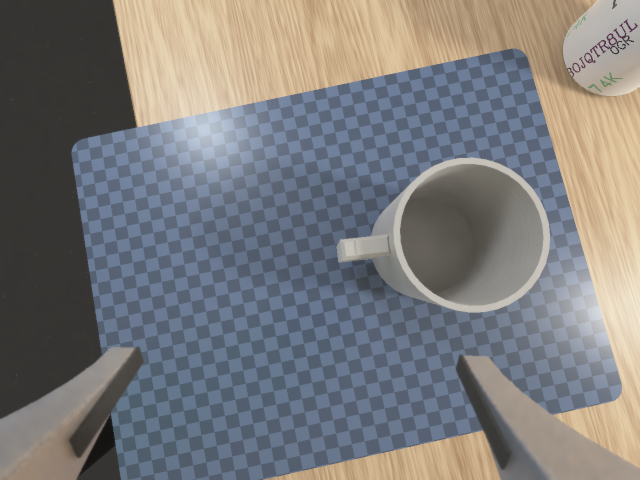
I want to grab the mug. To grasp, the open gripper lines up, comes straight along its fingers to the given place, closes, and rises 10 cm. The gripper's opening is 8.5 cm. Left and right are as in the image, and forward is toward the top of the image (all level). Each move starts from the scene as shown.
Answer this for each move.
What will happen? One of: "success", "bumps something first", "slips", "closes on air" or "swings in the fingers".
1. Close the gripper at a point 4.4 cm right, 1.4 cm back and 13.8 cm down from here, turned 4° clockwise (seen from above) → closes on air
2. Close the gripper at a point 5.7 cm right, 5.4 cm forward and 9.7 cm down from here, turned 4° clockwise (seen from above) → success
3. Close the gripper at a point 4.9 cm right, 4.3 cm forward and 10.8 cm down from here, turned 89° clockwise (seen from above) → success
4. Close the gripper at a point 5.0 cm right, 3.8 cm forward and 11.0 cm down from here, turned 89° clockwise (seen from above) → success
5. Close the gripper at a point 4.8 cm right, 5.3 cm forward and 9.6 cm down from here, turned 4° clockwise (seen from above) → success
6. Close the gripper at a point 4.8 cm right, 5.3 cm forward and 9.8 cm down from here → success
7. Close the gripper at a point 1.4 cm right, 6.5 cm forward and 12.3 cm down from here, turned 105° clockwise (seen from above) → closes on air
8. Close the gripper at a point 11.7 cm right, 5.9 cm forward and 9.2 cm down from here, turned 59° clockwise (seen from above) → slips
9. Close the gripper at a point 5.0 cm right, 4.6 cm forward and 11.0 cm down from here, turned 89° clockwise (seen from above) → success
